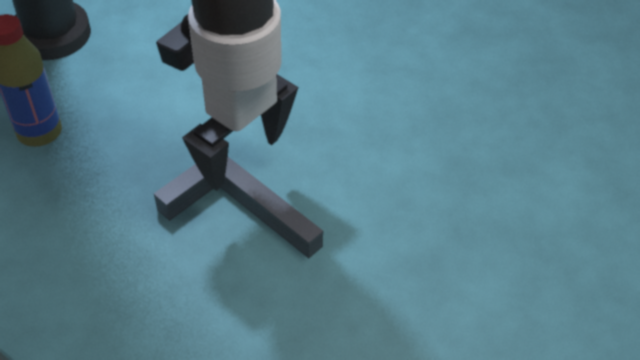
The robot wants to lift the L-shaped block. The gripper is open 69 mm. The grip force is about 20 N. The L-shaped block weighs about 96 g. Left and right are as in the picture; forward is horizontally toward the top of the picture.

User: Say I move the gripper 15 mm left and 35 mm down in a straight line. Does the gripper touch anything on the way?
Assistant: No.
